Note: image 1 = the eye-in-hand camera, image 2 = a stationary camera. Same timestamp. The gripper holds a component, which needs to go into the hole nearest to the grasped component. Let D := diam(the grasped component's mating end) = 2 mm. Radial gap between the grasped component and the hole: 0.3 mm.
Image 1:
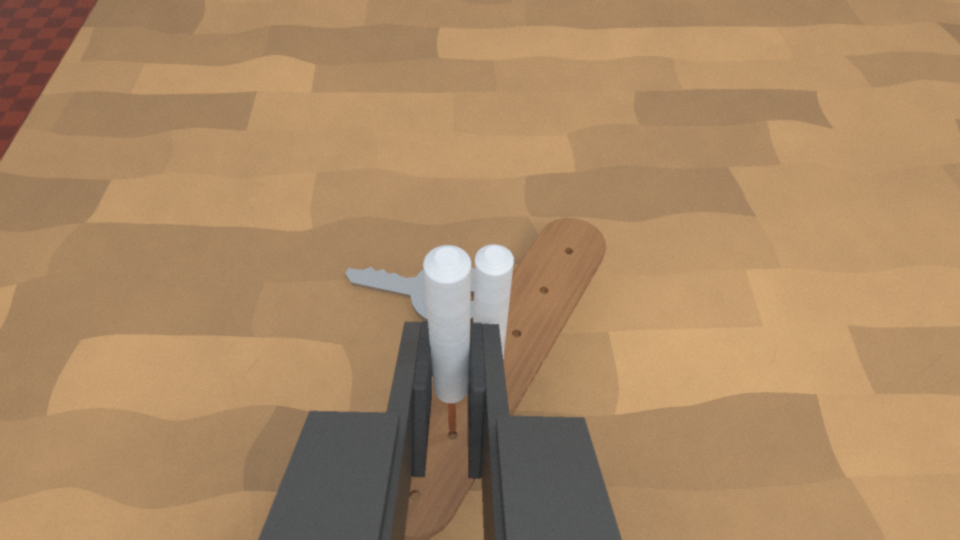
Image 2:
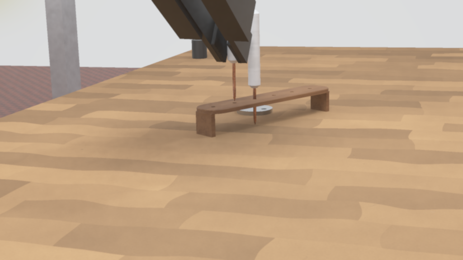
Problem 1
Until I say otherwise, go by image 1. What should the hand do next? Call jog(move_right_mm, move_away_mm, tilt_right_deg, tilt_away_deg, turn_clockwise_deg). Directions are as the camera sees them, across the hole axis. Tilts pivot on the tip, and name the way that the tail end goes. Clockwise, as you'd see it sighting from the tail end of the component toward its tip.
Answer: jog(0.0, -0.3, 0, 0, 0)
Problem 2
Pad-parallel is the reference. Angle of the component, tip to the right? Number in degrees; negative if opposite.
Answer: 1.5
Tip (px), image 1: [452, 432]
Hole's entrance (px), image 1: [452, 435]
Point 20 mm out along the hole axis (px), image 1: [451, 402]
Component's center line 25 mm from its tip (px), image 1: [451, 388]
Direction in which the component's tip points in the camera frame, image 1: [-0.02, 0.61, 0.80]
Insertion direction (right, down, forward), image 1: [-0.01, 0.60, 0.80]
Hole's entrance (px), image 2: [234, 102]
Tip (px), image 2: [234, 100]
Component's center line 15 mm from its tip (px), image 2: [234, 77]
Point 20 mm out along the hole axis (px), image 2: [233, 71]
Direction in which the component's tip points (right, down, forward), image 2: [0.02, 0.98, 0.22]
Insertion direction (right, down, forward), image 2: [0.02, 0.97, 0.22]
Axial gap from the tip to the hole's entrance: 1.1 mm
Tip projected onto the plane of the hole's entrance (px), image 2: [234, 102]
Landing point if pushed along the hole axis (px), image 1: [452, 433]
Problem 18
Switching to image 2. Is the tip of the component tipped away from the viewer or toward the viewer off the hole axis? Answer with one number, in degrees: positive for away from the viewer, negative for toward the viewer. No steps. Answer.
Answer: -0.1
